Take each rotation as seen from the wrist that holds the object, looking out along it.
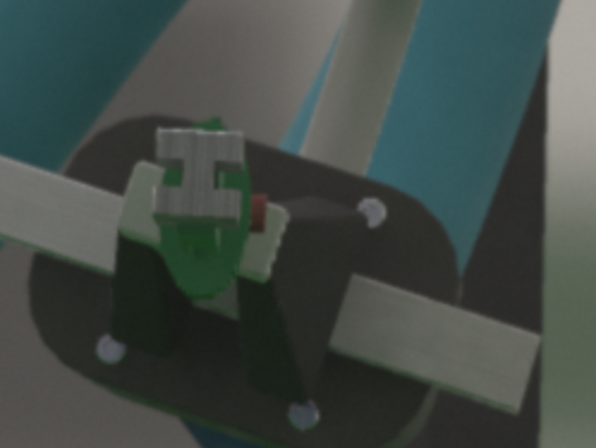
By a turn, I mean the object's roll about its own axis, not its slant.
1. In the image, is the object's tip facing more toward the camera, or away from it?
toward
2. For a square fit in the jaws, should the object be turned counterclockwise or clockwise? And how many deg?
16° counterclockwise
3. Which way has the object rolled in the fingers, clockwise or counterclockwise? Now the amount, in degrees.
16° clockwise
